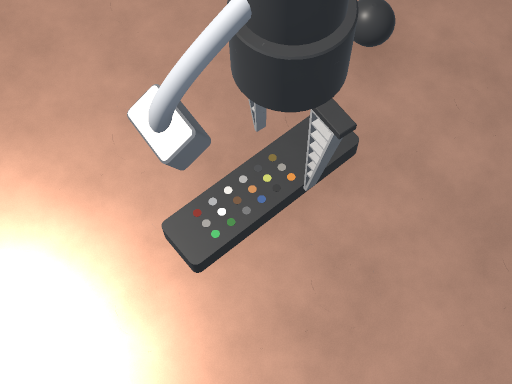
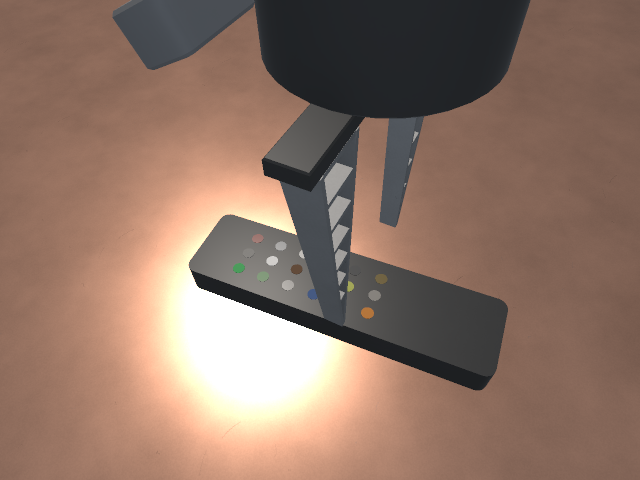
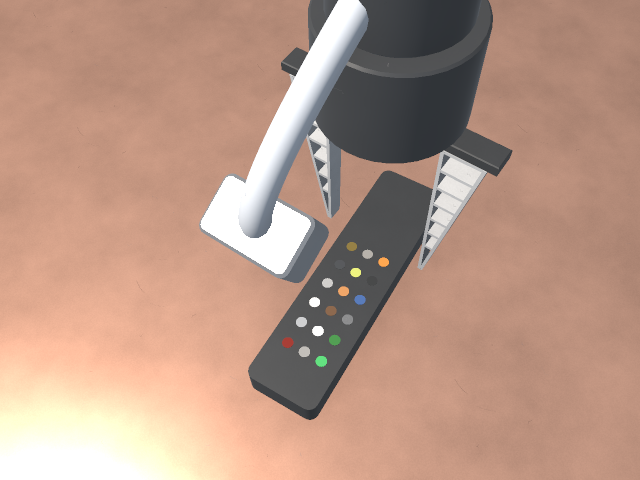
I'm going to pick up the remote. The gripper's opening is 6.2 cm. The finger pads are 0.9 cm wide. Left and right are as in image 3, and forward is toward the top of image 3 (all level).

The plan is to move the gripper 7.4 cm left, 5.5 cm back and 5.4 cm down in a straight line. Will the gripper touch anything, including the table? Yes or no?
Yes
